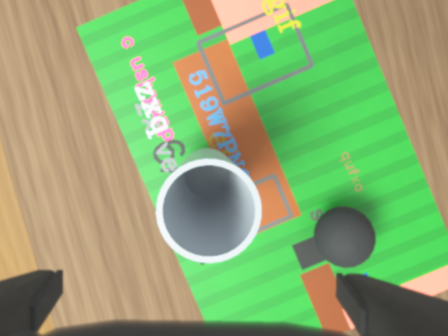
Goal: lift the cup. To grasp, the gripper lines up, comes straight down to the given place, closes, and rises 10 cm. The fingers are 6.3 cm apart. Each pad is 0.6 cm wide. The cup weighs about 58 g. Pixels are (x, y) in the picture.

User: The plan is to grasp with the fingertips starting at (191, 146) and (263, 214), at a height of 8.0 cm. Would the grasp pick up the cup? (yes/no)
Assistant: yes
